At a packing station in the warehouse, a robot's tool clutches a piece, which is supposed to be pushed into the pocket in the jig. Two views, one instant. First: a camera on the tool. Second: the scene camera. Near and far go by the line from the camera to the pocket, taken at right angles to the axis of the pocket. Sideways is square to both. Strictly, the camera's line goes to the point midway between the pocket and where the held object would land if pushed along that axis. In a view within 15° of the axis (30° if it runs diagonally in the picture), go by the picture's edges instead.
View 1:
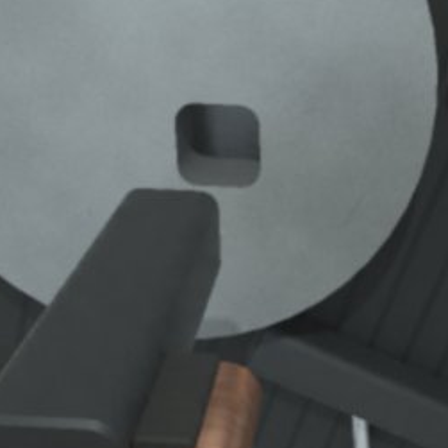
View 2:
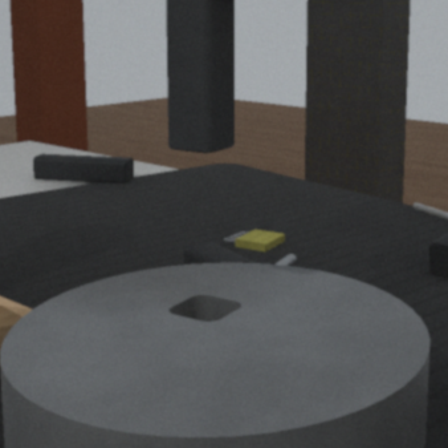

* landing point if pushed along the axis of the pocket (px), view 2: (203,308)
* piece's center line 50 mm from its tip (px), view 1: (100,378)
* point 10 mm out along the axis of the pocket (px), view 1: (211,159)
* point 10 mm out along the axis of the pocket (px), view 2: (205,279)
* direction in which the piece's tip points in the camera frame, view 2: [-0.02, 0.98, 0.18]
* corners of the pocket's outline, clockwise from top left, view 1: (173,102), (259,106), (260,188), (178,185)
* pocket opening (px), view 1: (218,146)
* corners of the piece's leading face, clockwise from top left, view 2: (167,148), (196,142), (235,146), (207,153)
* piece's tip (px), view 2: (201,147)
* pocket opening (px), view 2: (205,307)
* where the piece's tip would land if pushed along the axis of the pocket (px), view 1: (219,142)
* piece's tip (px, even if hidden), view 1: (173,232)

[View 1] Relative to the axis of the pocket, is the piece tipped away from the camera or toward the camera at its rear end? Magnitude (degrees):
0°
